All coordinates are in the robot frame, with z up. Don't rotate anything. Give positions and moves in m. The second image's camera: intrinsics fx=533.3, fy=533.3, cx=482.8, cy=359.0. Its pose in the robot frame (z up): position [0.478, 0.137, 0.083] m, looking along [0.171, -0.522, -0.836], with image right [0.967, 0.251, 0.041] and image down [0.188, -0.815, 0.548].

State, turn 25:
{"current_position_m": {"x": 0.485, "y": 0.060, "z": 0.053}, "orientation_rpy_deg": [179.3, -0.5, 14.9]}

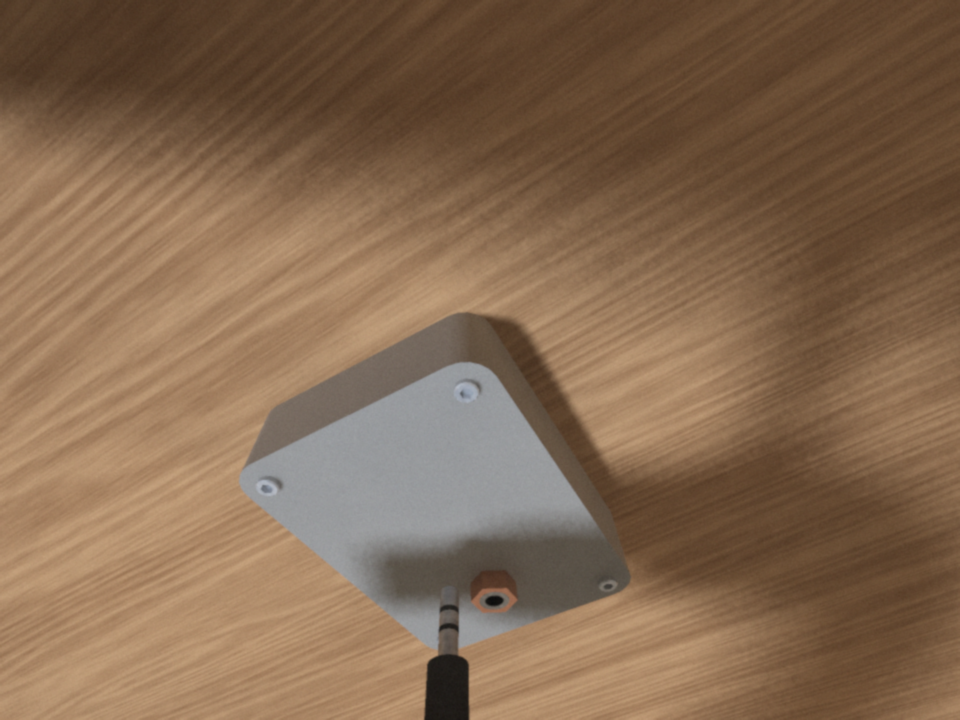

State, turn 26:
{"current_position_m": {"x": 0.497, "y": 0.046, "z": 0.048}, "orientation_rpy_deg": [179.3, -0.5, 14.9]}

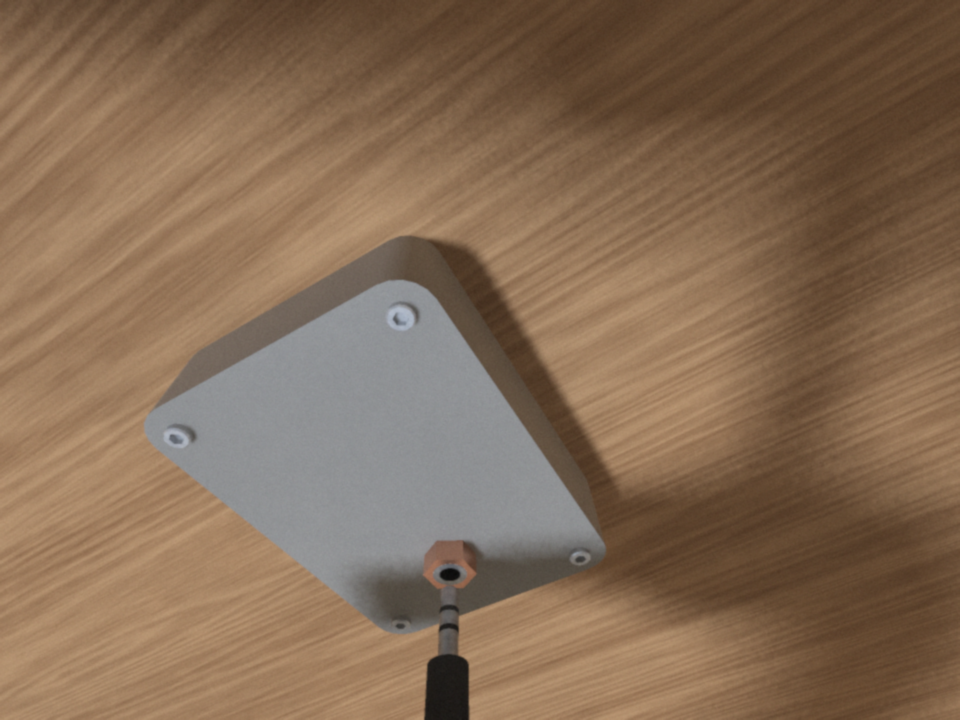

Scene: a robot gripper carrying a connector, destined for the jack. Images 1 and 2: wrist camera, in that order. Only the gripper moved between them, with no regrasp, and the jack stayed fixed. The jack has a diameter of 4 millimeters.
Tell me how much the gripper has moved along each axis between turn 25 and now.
{"x": 0.012, "y": -0.014, "z": -0.005}
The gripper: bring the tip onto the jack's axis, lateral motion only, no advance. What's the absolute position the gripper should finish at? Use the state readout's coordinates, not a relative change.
{"x": 0.497, "y": 0.048, "z": 0.048}
